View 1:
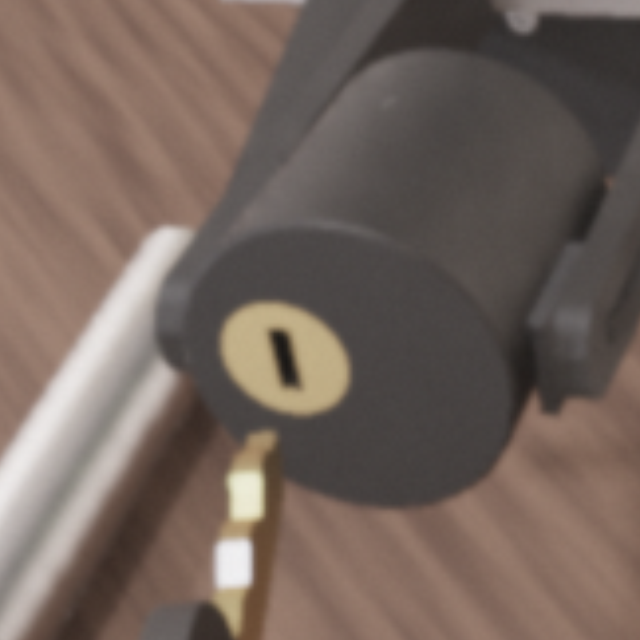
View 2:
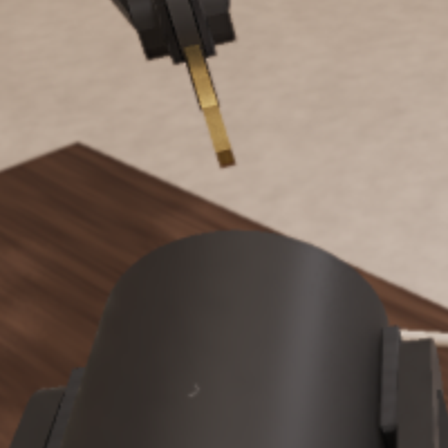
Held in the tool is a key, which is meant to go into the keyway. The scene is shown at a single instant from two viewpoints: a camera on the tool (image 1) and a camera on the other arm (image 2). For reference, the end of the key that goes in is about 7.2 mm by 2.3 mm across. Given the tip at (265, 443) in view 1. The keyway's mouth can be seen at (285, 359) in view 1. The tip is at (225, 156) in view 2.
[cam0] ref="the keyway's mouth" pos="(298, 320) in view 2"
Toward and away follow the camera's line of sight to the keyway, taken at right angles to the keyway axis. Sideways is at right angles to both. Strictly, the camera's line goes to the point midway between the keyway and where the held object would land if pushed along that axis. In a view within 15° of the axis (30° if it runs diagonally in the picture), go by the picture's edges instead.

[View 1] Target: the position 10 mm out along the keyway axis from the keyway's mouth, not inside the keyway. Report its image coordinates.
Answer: (247, 413)
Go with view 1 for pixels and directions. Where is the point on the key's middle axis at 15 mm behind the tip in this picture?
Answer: (247, 548)
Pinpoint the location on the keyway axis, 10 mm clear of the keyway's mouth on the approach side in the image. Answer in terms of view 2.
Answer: (304, 270)
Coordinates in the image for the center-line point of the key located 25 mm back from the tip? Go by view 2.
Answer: (201, 78)
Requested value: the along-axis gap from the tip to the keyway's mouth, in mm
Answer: 26.6 mm
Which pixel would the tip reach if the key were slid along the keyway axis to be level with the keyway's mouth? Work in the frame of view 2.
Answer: (197, 278)
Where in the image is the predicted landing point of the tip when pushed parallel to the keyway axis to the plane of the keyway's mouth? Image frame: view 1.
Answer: (366, 289)
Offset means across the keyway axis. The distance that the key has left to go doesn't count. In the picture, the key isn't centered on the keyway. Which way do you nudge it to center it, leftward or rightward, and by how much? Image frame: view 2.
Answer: Rightward, 12.9 mm
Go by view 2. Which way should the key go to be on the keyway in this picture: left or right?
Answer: right
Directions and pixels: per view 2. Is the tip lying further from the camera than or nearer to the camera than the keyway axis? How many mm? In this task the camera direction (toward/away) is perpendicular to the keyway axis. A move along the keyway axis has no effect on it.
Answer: nearer, 4.7 mm
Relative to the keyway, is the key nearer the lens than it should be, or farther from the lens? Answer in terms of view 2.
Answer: Nearer
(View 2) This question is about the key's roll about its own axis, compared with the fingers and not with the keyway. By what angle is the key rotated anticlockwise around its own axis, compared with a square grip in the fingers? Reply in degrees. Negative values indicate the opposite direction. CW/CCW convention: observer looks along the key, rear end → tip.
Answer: 0
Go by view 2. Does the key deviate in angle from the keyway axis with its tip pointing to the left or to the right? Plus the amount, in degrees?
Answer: right, 15 deg
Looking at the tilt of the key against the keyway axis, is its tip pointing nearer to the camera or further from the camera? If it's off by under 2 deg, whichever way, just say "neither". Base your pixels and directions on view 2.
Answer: nearer
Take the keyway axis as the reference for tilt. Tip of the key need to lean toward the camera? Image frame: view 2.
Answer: No
